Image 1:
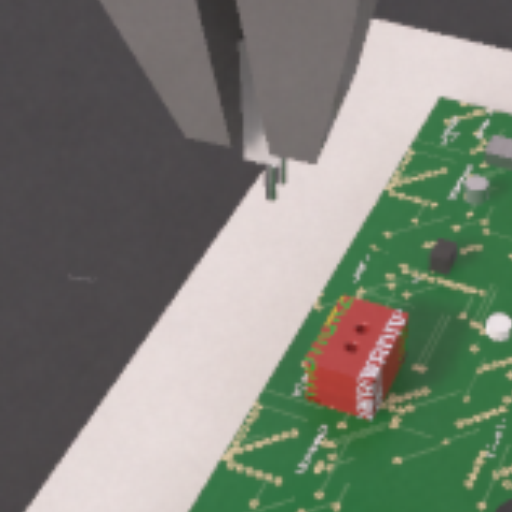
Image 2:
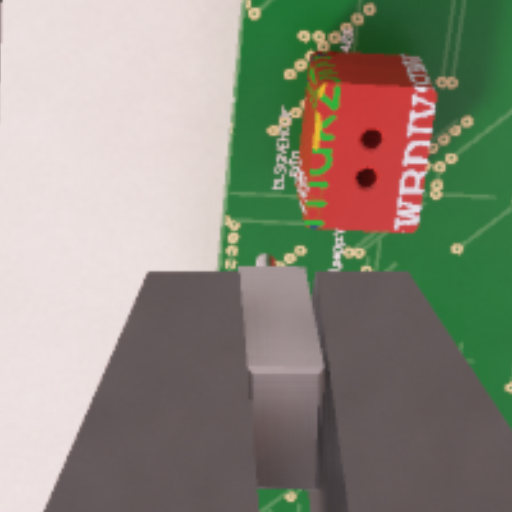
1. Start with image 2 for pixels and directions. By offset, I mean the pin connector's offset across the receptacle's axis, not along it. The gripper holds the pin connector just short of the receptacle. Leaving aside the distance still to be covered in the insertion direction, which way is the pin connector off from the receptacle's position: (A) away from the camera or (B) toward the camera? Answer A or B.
B

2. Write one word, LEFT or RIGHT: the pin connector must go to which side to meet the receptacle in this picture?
RIGHT

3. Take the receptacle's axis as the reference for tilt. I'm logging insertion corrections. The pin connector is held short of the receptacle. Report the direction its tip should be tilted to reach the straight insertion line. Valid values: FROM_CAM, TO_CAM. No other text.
TO_CAM

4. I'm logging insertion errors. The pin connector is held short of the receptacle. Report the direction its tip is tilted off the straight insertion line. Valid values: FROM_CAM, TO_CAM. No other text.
FROM_CAM

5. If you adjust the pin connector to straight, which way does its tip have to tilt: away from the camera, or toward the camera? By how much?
Toward the camera, 6 degrees
